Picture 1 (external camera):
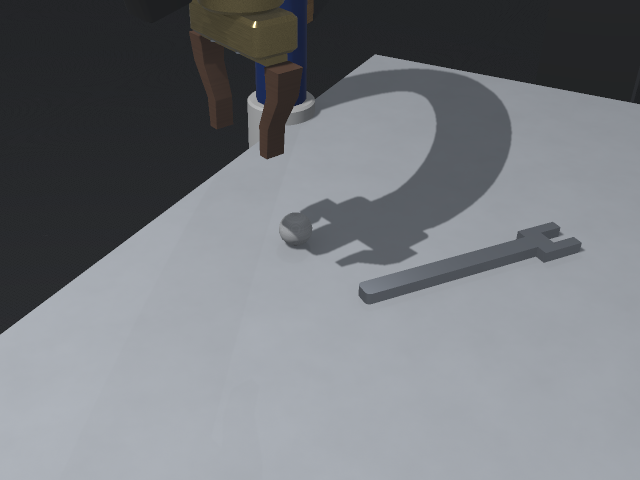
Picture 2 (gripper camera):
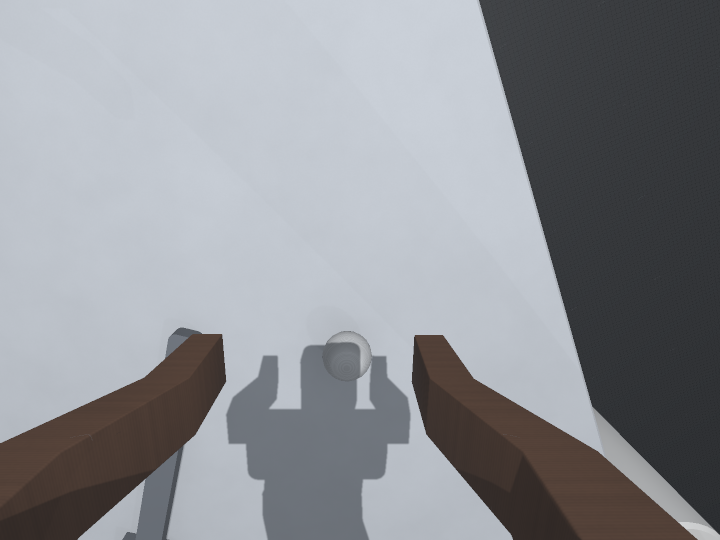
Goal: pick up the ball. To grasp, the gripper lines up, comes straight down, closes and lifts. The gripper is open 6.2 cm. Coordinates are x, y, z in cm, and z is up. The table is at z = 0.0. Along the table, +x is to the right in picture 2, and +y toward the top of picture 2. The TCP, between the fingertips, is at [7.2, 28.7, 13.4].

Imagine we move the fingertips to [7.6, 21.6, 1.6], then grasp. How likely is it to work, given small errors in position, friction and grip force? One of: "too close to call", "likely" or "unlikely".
likely

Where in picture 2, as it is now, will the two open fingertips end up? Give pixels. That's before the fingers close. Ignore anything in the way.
[295, 369] and [388, 369]

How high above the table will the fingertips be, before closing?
1.6 cm

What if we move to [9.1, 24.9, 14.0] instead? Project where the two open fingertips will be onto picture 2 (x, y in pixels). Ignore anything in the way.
[285, 469] and [467, 468]

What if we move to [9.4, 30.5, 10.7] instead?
[301, 281] and [461, 283]

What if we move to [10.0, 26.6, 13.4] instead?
[312, 414] and [491, 414]

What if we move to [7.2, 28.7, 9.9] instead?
[250, 318] and [400, 319]

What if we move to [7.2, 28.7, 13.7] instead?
[221, 363] and [414, 363]

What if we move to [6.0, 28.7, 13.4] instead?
[187, 358] and [376, 359]

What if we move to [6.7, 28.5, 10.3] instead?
[238, 326] and [390, 326]
